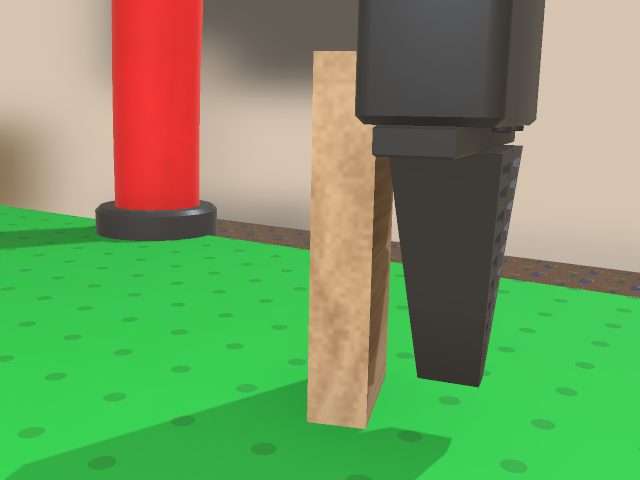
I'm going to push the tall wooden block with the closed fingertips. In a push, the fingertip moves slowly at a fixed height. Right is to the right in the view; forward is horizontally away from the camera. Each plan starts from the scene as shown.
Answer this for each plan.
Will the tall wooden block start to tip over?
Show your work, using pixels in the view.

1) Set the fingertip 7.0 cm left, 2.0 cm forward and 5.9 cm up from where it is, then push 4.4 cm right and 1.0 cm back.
Center of mass: [354, 235]
Path: [218, 162] to [366, 167]
The push is 7.4 cm up, and the edge of the base is 1.0 cm past the center of mass.
Tipping takes table friction over about 0.1, and most tables have more.
Answer: Yes

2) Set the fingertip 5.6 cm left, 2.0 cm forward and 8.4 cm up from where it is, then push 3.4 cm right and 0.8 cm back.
Center of mass: [354, 235]
Path: [264, 78] to [383, 79]
The push is 9.9 cm up, and the edge of the base is 0.9 cm past the center of mass.
Tipping takes table friction over about 0.1, and most tables have more.
Answer: Yes
